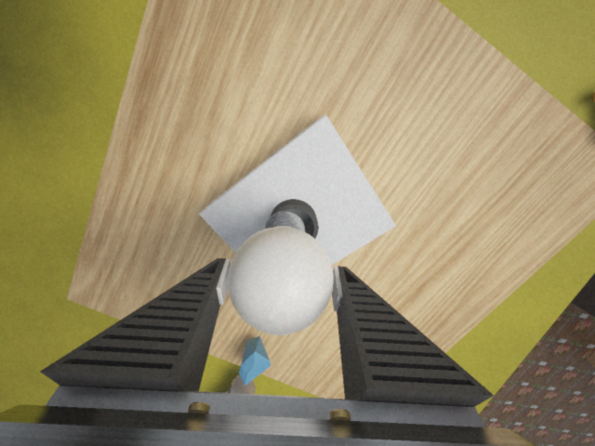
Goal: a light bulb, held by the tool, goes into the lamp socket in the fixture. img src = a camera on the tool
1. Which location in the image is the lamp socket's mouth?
[293, 228]

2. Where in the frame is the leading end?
[285, 228]

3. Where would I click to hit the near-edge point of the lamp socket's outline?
[294, 209]

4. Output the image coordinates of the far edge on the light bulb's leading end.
[284, 244]

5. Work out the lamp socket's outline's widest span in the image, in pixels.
42

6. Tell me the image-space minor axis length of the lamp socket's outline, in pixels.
38

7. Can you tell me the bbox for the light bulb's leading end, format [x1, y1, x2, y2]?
[267, 211, 303, 244]

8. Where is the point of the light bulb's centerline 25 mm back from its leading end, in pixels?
[283, 246]

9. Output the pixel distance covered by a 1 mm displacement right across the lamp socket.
1.5

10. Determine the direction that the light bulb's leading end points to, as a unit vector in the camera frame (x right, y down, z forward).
[0.00, -0.37, 0.93]

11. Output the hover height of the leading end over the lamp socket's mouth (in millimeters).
1.1

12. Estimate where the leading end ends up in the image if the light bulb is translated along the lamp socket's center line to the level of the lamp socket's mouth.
[285, 227]

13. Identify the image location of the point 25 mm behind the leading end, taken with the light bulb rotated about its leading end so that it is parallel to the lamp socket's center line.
[283, 246]
